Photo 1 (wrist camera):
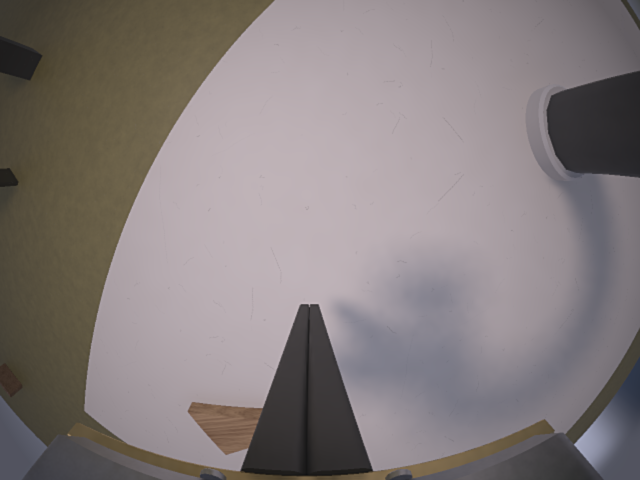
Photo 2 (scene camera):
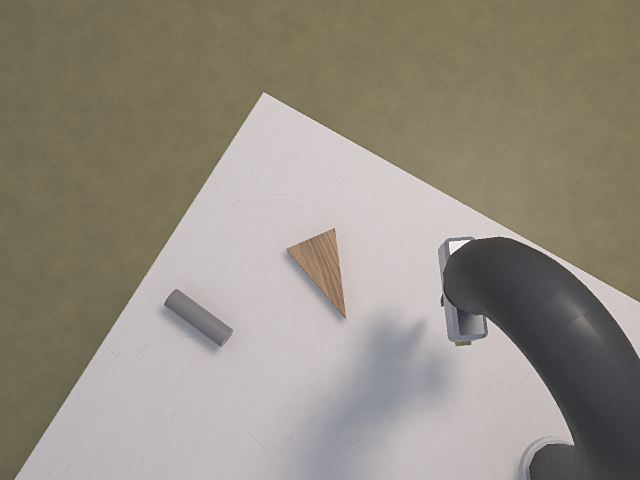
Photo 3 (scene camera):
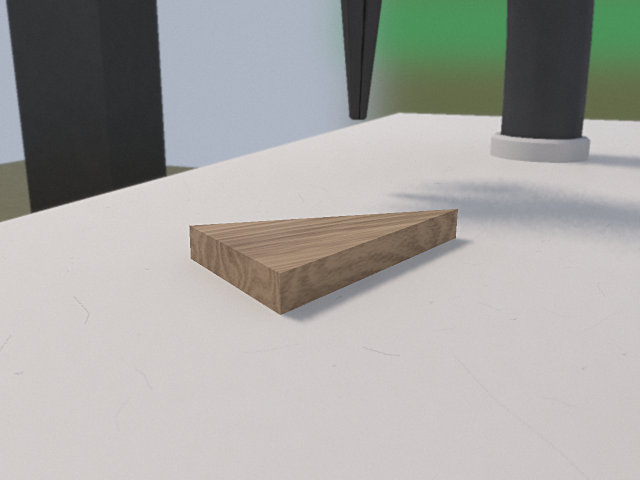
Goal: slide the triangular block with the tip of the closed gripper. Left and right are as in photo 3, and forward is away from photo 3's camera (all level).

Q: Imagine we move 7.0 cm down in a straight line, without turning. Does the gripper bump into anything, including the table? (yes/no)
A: yes
